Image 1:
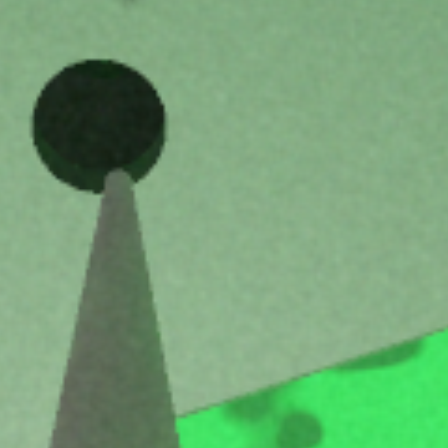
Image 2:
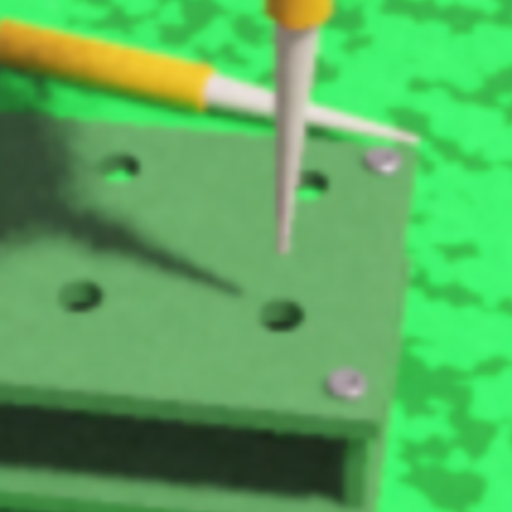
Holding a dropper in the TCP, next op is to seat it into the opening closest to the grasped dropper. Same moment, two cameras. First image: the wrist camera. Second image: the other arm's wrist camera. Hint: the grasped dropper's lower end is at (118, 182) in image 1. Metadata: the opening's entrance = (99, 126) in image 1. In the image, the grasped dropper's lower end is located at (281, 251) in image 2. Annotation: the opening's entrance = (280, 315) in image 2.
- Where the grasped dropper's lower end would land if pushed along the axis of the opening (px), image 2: (281, 310)
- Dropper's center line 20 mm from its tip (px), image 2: (288, 147)
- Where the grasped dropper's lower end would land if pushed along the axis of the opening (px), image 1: (119, 118)
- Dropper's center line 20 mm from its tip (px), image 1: (116, 332)
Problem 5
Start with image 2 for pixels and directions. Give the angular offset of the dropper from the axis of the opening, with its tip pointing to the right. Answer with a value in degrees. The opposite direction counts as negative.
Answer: -2.4
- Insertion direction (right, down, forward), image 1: [-0.01, -0.49, 0.87]
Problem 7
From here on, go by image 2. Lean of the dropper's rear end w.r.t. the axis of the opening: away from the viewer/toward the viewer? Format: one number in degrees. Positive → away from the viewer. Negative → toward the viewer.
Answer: -1.2
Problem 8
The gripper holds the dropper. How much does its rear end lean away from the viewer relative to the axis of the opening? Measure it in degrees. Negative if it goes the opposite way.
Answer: -1.2
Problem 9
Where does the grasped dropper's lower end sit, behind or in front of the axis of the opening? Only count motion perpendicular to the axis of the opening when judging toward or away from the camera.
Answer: Behind
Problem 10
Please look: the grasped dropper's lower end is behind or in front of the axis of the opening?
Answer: Behind
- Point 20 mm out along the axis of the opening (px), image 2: (281, 215)
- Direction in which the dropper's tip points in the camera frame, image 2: [-0.04, 0.70, 0.71]
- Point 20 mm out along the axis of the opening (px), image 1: (94, 241)
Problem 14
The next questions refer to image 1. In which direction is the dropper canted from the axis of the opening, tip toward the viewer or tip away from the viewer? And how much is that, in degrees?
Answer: 2.7° toward
